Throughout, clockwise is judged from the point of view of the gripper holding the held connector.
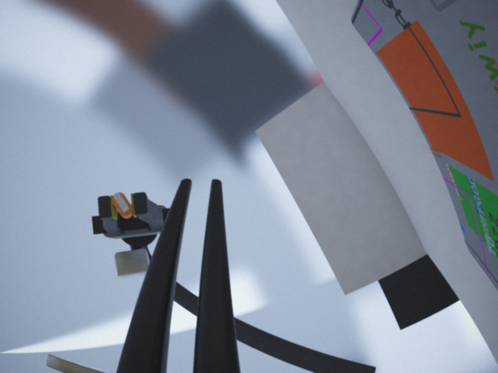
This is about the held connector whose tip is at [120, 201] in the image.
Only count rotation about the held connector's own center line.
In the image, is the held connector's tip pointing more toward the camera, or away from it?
toward

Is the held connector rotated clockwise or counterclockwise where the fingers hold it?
clockwise

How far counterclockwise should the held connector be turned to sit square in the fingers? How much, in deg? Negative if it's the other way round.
29
